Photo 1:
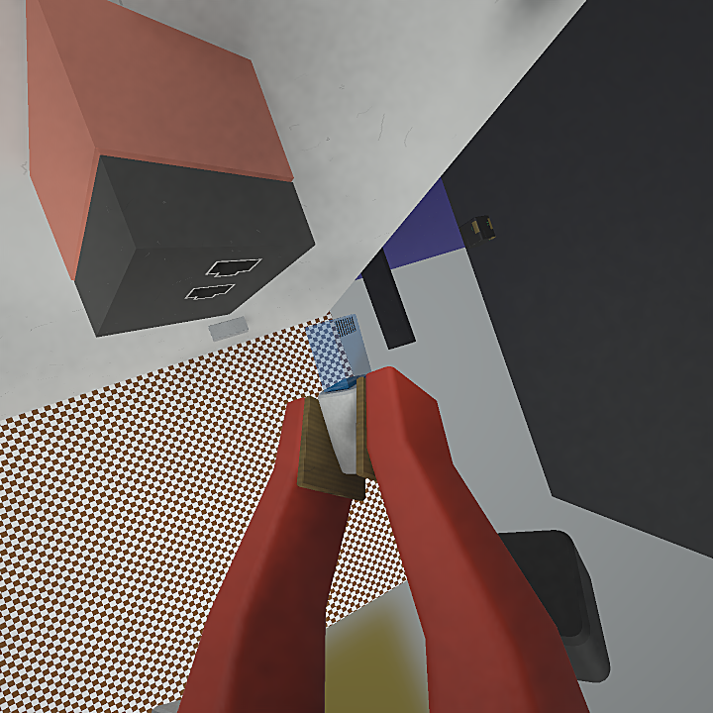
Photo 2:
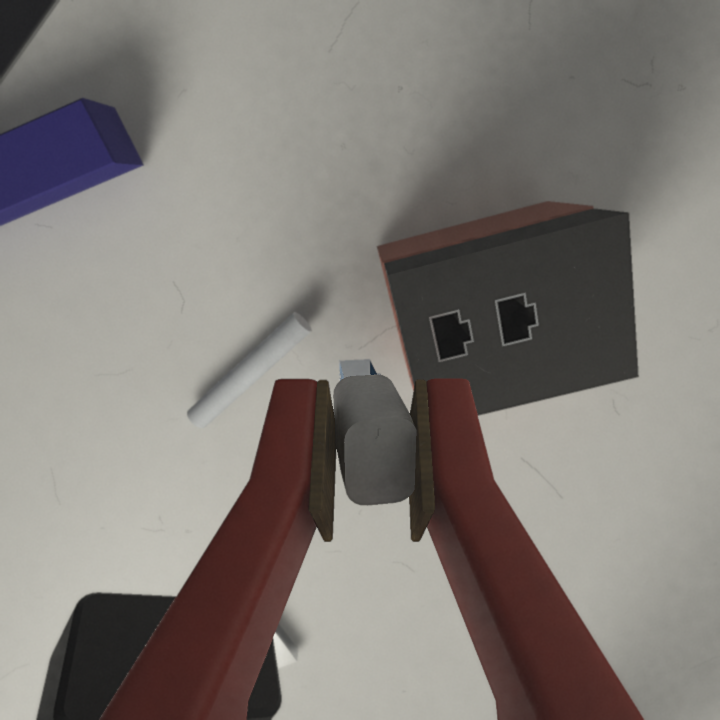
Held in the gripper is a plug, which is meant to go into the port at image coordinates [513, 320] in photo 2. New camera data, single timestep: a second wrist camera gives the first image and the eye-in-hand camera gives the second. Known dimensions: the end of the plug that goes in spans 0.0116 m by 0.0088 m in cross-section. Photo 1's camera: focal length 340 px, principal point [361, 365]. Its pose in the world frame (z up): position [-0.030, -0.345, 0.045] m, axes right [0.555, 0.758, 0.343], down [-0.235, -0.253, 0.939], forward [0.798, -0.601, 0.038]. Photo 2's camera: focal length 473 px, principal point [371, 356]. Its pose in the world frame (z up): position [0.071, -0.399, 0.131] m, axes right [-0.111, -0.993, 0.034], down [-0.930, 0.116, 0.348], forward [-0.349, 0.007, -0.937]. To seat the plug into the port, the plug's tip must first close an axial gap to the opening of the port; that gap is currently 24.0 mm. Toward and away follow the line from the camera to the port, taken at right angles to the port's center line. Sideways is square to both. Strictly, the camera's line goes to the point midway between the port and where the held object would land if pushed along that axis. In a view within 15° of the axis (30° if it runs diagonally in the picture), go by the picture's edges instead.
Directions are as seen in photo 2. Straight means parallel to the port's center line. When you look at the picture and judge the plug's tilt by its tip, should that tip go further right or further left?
The tip should go further right.

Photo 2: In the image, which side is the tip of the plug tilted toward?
Left

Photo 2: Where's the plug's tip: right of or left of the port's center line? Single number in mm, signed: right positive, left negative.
-40

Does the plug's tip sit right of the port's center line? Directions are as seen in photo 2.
No

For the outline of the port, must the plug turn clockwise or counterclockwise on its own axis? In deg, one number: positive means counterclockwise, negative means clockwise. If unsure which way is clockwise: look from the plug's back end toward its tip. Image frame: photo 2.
14

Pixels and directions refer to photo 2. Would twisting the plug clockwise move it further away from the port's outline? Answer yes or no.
Yes

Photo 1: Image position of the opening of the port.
[210, 291]

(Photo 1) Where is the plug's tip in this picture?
[331, 320]

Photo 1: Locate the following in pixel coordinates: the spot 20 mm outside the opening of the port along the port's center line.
[234, 353]

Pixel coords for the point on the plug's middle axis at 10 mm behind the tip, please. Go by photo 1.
[343, 362]

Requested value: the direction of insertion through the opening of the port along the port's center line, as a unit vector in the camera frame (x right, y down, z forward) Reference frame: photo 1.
[-0.34, -0.94, -0.04]

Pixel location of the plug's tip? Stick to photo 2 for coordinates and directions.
[354, 384]

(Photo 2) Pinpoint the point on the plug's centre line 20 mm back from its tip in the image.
[368, 423]

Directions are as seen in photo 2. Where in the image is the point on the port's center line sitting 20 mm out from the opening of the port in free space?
[541, 344]

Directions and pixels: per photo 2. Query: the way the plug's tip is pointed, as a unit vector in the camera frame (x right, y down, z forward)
[-0.15, -0.29, 0.94]

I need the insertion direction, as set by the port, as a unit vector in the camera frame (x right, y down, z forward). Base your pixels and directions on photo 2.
[-0.03, -0.35, 0.94]

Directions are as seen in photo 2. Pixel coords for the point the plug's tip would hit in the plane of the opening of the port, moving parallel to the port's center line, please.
[354, 348]

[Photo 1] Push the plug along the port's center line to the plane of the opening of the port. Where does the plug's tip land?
[293, 218]
